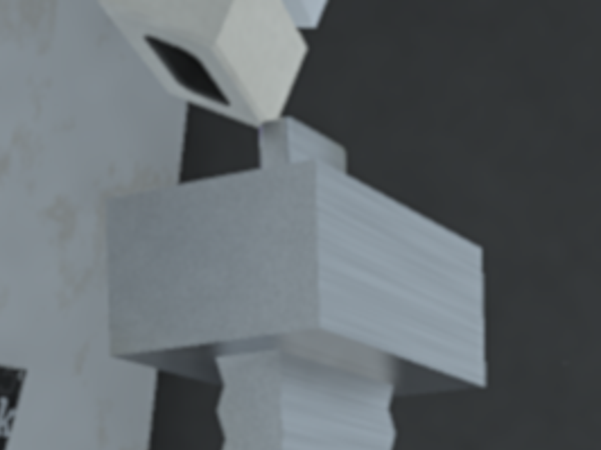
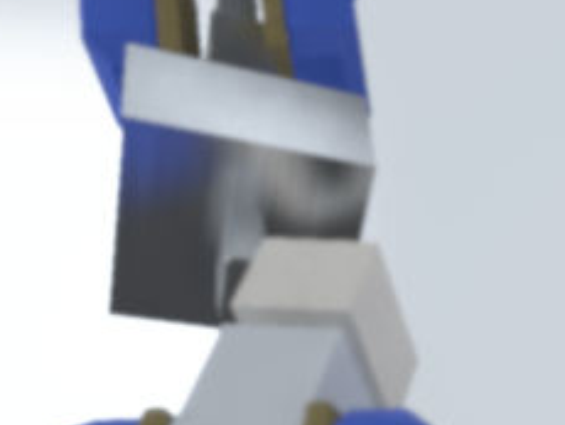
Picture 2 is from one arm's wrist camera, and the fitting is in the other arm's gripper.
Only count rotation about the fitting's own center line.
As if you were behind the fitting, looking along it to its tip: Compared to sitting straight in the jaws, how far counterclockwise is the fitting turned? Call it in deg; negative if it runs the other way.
+17.8
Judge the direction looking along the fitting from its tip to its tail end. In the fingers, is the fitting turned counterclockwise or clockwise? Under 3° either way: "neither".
Clockwise
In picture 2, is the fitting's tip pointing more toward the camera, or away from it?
Toward
